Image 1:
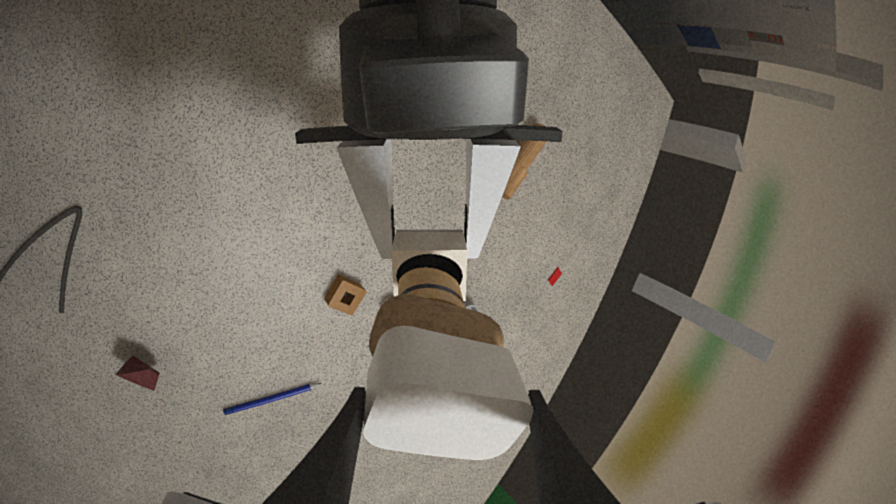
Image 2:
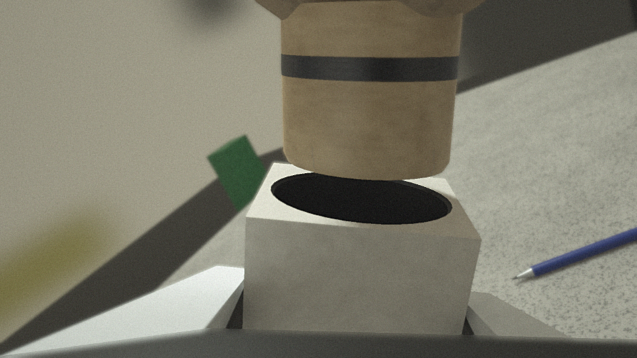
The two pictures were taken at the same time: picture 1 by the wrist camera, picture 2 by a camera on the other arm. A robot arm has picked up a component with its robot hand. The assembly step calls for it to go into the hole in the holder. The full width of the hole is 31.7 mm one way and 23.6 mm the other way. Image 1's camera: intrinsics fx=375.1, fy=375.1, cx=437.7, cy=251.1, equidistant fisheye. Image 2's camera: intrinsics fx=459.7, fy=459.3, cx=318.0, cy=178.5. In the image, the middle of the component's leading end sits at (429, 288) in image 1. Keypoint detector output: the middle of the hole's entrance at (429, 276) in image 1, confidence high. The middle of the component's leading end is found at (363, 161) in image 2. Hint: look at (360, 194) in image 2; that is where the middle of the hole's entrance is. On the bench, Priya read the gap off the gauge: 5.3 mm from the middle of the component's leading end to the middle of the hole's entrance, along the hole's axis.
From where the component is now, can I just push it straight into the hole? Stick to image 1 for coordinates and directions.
Not yet. Swing the component's tail end 4° left, pivoting on its tip. Roll it 20° counterclockwise, as seen from its tail end. Move the component 4 mm to the near side. Then push it straight in.
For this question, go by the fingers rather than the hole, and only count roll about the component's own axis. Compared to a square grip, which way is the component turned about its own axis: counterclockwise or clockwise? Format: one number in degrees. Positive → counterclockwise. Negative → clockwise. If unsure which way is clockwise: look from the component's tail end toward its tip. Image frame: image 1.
-20
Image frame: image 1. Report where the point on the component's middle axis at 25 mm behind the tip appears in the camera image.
(433, 318)
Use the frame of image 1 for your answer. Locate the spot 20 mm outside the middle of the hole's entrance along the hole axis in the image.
(429, 297)
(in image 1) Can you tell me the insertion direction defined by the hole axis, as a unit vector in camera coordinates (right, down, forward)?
[-0.02, -0.41, 0.91]
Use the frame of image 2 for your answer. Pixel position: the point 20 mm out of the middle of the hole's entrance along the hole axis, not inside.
(373, 84)
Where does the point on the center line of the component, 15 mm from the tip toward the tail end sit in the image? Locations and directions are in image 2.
(365, 79)
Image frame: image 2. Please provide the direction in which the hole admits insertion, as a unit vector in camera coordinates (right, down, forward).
[-0.08, 0.94, 0.33]
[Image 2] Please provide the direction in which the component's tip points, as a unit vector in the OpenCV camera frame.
[0.00, 0.96, 0.30]
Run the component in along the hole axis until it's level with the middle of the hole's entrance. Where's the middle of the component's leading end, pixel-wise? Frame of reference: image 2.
(359, 187)
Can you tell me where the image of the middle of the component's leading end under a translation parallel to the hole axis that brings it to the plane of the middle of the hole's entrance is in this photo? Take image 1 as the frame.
(429, 283)
